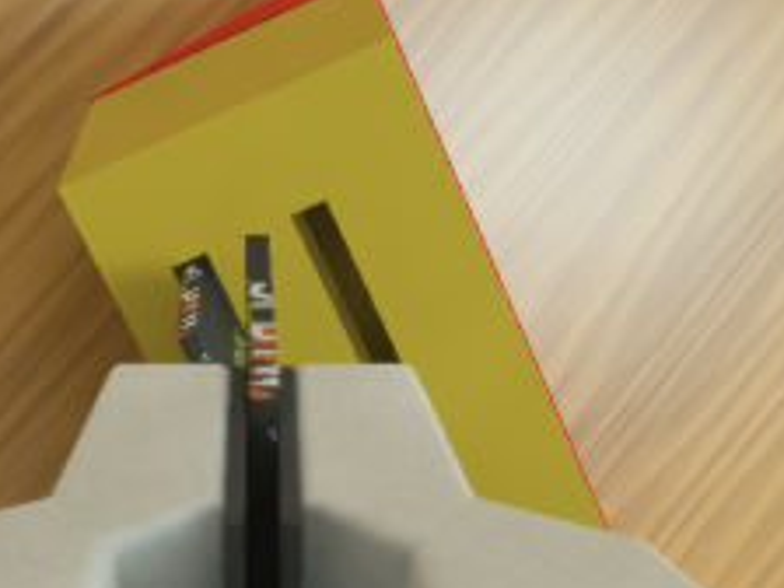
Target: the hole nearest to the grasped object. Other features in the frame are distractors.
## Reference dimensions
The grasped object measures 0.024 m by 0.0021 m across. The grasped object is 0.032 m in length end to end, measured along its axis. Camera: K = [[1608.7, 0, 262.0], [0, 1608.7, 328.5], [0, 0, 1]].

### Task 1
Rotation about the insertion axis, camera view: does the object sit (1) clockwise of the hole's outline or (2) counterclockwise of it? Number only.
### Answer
1
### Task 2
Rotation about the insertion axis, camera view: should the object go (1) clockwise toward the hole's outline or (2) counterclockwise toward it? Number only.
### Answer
2
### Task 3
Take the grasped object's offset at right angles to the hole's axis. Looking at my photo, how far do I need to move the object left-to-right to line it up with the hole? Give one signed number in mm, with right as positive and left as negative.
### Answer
+10.2 mm
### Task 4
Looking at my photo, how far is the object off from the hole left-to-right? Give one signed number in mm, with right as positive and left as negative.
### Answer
-10.2 mm
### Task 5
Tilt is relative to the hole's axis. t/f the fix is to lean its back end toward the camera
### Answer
true
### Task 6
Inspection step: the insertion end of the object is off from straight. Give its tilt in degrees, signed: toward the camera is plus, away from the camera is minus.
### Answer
3°
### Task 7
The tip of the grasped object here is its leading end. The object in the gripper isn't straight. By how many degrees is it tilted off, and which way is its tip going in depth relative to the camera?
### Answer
3°, tip toward the camera
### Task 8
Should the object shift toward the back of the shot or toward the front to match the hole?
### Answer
Toward the back
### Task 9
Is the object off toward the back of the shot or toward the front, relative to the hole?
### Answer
Toward the front
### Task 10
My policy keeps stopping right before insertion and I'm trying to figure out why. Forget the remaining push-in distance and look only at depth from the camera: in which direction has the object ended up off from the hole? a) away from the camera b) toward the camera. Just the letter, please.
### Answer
b
